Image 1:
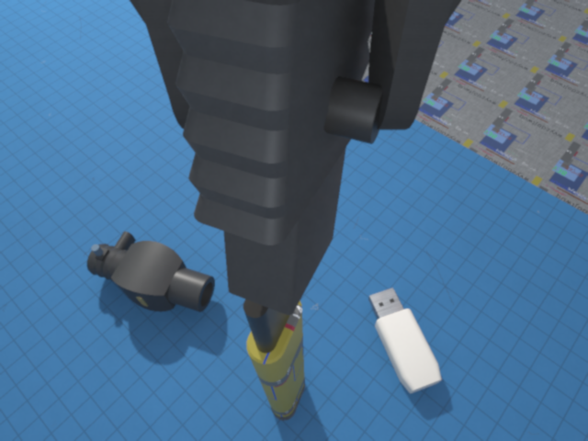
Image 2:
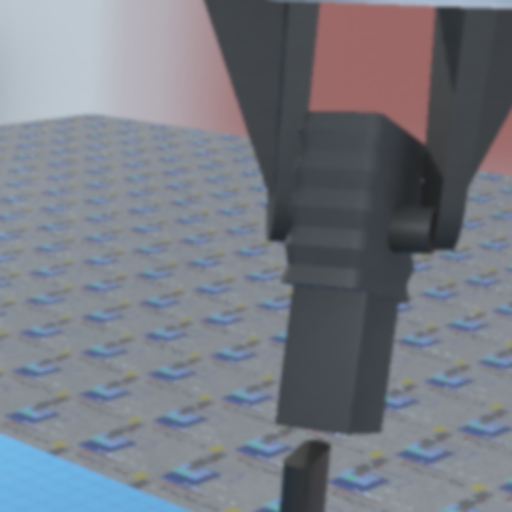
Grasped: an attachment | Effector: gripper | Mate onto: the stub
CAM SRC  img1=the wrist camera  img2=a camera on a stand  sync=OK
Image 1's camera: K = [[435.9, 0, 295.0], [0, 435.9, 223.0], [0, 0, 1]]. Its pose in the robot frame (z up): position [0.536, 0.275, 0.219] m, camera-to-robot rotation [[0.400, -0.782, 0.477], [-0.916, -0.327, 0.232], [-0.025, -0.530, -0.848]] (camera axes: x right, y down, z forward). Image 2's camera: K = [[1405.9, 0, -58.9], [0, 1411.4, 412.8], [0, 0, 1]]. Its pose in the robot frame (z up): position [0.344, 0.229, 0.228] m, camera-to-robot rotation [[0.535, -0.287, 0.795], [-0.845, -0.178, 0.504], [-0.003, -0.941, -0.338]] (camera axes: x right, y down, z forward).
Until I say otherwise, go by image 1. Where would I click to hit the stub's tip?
(266, 284)
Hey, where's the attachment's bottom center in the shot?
(284, 263)
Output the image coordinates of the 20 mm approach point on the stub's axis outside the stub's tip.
(256, 232)
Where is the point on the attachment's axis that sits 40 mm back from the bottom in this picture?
(293, 56)
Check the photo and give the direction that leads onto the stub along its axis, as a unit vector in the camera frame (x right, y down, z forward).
[0.03, 0.53, 0.85]
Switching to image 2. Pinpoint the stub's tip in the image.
(307, 453)
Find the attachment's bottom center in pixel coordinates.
(329, 429)
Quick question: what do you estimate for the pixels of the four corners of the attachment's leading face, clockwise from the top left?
(272, 424), (311, 423), (382, 433), (349, 435)
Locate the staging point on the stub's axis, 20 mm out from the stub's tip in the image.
(317, 340)
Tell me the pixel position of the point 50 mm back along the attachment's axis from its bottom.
(368, 134)
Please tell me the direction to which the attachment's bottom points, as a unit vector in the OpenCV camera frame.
[-0.11, 0.99, 0.07]
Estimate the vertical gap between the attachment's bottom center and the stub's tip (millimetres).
3.5 mm
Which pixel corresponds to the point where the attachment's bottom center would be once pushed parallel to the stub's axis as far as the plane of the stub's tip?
(327, 448)
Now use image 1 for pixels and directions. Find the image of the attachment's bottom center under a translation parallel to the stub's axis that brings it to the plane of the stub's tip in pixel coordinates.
(284, 271)
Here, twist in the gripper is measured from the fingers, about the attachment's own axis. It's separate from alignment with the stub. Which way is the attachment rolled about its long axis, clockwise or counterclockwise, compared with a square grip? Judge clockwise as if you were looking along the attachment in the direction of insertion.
clockwise
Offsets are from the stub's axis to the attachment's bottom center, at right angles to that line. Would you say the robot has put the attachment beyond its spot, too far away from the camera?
Yes
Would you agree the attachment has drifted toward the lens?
No
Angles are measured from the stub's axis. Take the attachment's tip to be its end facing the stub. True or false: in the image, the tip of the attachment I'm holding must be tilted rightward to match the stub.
True
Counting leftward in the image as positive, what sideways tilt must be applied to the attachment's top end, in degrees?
7°
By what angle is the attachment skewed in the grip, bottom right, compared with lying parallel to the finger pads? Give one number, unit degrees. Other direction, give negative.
-3
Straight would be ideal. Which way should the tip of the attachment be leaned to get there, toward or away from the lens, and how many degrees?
Away from the lens, 16°
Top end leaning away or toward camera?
away
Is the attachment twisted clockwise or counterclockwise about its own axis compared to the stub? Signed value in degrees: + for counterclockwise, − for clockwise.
0
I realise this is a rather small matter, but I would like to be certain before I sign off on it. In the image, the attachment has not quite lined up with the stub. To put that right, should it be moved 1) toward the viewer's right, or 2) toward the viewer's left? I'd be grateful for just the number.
2
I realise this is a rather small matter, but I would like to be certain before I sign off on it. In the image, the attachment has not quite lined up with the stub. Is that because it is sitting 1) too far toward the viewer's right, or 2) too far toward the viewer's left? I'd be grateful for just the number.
1
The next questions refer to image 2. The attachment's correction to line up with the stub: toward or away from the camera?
Toward
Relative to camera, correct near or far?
Near
